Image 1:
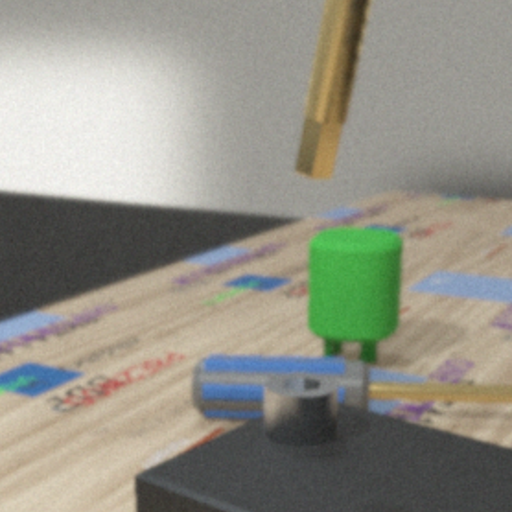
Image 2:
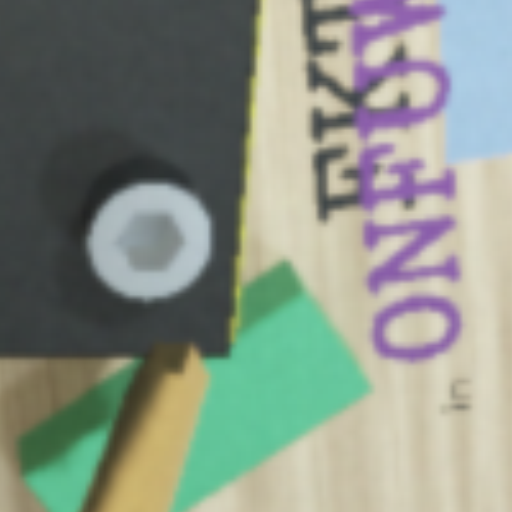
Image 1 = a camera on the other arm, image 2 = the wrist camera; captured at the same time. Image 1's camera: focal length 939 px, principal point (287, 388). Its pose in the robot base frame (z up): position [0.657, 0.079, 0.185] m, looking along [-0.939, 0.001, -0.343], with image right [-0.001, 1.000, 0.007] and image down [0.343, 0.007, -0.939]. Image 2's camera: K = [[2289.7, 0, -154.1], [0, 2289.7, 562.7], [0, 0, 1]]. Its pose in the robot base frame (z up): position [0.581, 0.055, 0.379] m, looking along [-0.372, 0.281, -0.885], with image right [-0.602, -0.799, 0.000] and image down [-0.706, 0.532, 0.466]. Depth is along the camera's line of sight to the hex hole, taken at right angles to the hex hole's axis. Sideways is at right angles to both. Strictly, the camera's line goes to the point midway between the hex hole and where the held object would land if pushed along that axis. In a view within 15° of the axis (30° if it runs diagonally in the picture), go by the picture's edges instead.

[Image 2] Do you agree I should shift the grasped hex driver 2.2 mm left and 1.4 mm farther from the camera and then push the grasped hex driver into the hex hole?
Not yet. That move goes the wrong way. Swing the grasped hex driver's back end 13 degrees right and 7 degrees farther from the camera, pivoting on its tip. Move the grasped hex driver 2.2 mm right and 1.4 mm farther from the camera. Then guide it straight in.
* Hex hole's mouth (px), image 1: (301, 384)
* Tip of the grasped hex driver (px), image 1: (313, 173)
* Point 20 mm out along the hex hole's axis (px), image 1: (302, 283)
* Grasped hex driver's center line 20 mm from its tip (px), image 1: (337, 57)
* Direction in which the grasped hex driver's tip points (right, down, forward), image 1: [-0.18, 0.85, 0.50]
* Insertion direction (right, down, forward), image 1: [-0.01, 0.94, 0.34]
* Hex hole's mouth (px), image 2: (150, 241)
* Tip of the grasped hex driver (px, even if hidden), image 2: (172, 371)
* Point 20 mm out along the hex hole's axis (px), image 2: (171, 304)
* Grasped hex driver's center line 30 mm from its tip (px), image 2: (132, 487)
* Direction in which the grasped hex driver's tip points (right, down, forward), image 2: [0.24, -0.42, 0.87]
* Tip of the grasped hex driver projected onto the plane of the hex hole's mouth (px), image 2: (129, 237)
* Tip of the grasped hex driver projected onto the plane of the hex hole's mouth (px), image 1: (310, 387)
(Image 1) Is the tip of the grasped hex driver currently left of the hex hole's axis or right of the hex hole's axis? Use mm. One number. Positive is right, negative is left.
1.7
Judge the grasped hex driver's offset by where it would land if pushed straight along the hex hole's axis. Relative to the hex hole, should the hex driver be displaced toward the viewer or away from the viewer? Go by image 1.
Away from the viewer
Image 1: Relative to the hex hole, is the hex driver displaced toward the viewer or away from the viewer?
Toward the viewer
